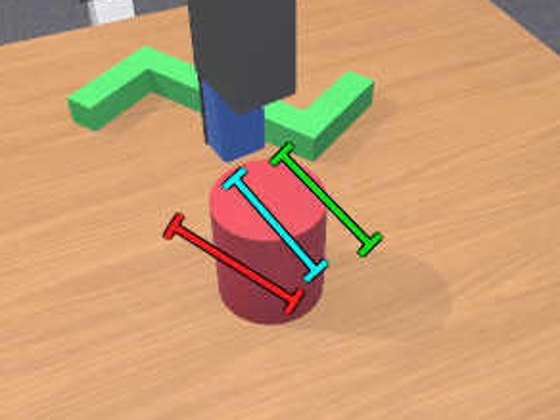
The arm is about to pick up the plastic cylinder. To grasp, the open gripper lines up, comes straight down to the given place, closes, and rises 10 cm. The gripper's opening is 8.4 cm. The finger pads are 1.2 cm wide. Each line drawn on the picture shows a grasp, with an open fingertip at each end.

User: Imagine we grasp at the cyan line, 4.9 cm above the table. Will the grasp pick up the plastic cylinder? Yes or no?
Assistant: Yes
